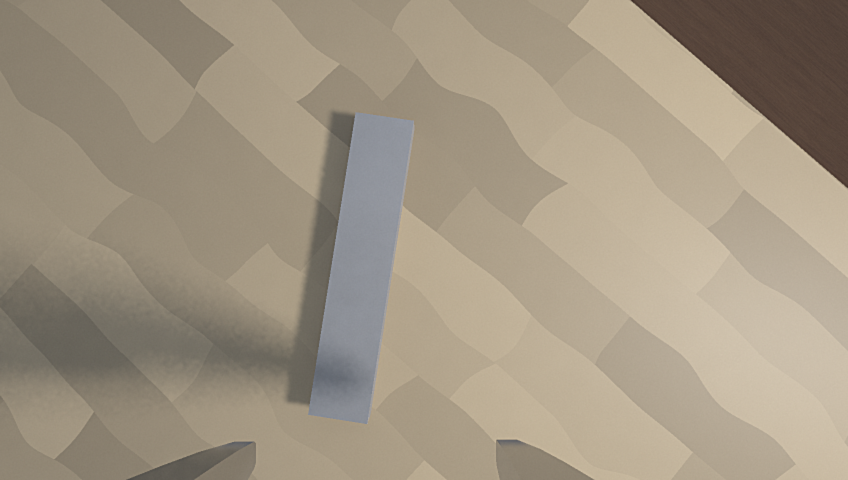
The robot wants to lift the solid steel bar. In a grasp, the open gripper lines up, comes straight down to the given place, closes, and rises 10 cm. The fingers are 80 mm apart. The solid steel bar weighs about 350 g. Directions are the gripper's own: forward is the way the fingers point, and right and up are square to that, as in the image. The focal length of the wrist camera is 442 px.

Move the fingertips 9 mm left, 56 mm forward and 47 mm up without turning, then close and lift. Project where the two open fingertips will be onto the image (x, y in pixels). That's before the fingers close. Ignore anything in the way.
(282, 295) and (455, 293)

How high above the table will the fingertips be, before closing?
6 mm

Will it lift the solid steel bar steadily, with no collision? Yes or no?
Yes

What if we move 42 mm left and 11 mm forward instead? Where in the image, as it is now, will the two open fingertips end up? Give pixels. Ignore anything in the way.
(150, 440) and (373, 438)

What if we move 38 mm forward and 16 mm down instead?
(291, 449) and (482, 448)

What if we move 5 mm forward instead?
(261, 446) and (493, 444)
